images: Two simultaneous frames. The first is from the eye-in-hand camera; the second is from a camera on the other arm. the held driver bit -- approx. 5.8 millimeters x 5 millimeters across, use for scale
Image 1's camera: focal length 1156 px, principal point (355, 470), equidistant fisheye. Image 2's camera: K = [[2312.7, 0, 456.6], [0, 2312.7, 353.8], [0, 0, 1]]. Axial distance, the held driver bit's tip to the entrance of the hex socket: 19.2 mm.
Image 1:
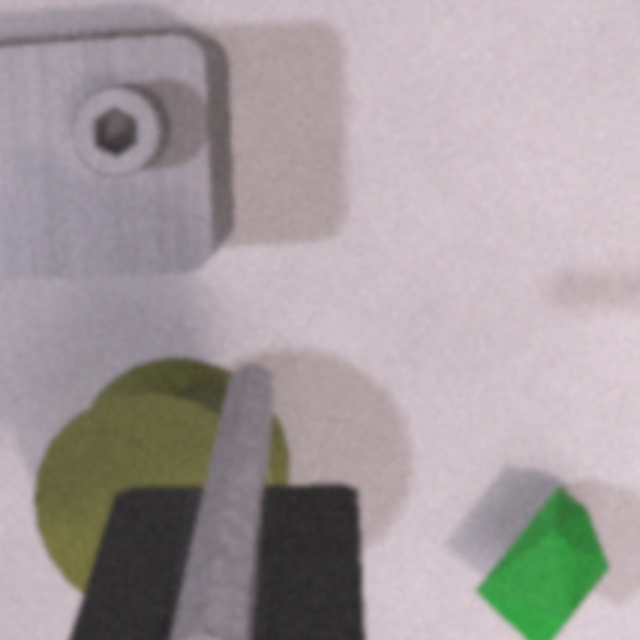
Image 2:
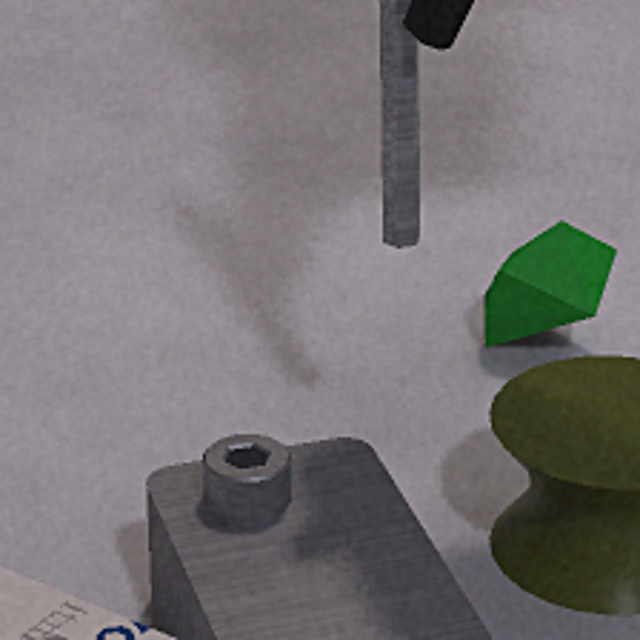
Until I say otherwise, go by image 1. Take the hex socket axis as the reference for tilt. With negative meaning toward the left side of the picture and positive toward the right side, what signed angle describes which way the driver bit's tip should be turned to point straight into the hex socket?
+4.8°
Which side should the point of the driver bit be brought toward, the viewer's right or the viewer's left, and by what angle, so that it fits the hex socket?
The viewer's right, 4.8°
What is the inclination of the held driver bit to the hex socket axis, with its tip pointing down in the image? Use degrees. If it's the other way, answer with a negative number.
+0.1
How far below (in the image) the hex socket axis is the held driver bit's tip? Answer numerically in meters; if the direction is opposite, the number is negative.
+0.0291
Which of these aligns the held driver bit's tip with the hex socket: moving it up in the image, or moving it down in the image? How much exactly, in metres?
up, 0.0291 m
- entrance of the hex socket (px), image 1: (114, 132)
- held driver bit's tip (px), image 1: (253, 383)
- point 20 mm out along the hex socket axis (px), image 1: (72, 145)
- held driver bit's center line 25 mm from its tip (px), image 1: (241, 456)
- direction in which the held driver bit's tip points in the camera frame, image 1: [-0.04, -0.36, 0.93]
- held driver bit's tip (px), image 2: (401, 241)
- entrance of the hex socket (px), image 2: (246, 455)
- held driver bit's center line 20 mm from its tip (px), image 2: (400, 111)
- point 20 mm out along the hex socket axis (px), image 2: (244, 330)
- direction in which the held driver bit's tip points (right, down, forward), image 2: [0.00, 0.90, 0.43]
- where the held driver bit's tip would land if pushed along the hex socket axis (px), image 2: (399, 356)
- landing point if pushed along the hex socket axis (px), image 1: (271, 343)
